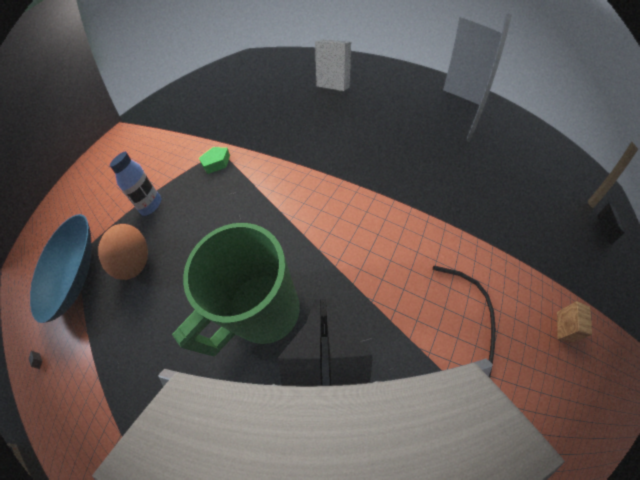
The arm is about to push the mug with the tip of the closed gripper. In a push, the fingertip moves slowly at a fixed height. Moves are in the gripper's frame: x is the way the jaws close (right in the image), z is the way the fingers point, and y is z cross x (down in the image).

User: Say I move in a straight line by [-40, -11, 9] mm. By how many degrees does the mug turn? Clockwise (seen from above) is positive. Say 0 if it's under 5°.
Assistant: -13
